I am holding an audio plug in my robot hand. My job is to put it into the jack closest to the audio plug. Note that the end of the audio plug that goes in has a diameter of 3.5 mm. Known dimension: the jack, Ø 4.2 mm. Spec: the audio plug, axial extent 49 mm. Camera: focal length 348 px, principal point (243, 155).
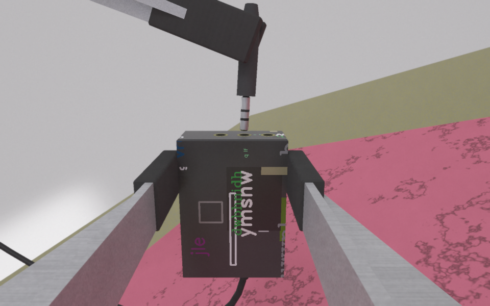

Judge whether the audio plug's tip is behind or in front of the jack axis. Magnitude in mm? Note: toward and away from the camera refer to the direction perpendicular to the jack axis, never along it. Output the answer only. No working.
0 mm
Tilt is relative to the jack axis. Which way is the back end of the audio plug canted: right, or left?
It's canted right.
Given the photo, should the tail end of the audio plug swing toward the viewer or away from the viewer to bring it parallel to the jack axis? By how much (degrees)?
Toward, 4 deg
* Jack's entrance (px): (244, 135)
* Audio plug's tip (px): (243, 130)
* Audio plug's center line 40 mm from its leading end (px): (250, 28)
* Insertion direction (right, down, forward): [0.00, 0.97, 0.25]
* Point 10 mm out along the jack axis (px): (244, 110)
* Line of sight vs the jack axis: 79 deg
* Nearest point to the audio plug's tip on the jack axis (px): (244, 130)
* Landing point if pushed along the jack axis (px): (243, 135)
